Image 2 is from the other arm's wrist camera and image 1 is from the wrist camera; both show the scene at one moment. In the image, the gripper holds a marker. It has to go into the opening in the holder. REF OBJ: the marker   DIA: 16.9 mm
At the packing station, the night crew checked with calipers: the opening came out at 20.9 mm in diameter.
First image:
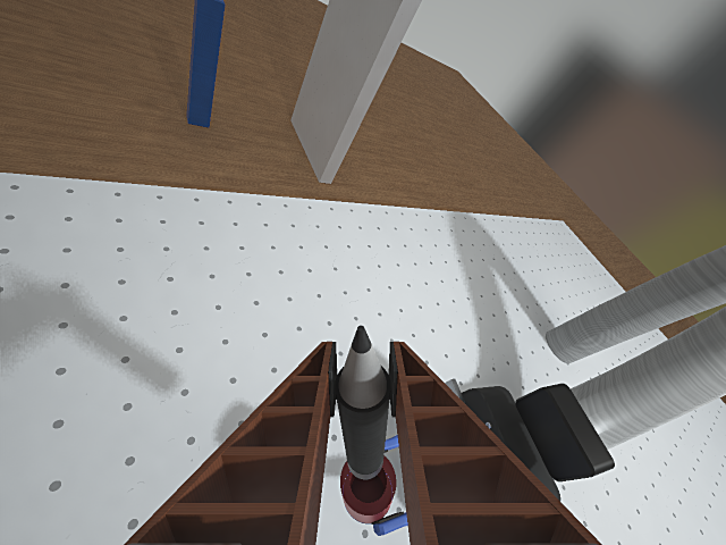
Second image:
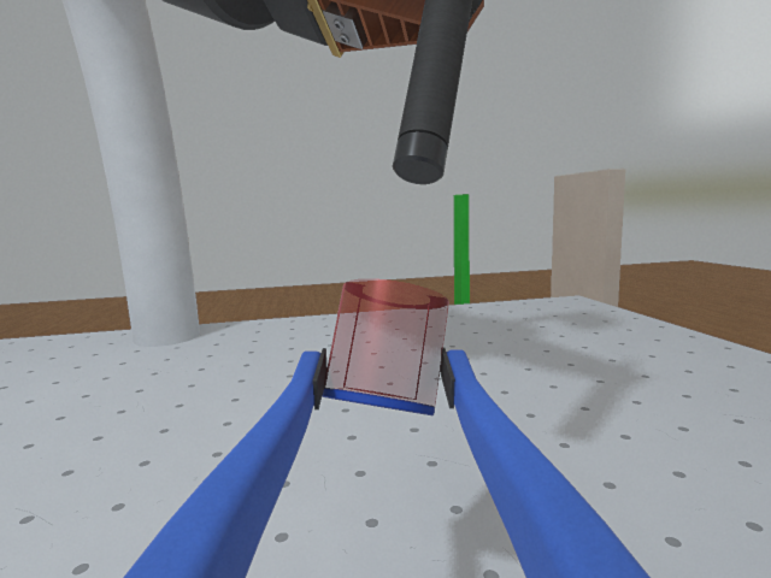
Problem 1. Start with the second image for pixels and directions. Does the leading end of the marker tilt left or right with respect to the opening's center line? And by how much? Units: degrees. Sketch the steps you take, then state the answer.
Leading end at (417, 172)
50 mm back along its center line: (440, 47)
If it were straight, that would be at (438, 45)
The difference has a component of 2.4 px right
At about 2.85 px/mm, that's 2.4 / 2.85 = 0.8 mm
Its rear end leans asin(0.8 / 50) = 1° that way, so its leading end points left
Answer: 1 deg left
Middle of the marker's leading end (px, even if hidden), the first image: (365, 458)
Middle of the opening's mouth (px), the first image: (368, 480)
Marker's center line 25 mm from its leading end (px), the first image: (364, 440)
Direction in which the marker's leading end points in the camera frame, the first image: [0.02, 0.72, 0.70]
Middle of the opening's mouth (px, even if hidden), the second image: (395, 295)
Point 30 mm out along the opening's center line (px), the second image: (410, 203)
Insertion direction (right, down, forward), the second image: [-0.16, 0.95, -0.25]
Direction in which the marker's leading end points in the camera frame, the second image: [-0.18, 0.95, -0.26]
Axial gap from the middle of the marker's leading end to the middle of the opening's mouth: 41.9 mm
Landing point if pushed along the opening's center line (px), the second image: (397, 297)
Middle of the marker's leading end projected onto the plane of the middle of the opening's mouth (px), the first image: (364, 480)
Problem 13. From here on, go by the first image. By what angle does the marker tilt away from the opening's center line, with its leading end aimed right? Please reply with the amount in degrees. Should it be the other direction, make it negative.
1
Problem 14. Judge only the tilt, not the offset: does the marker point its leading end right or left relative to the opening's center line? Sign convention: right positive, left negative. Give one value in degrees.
1
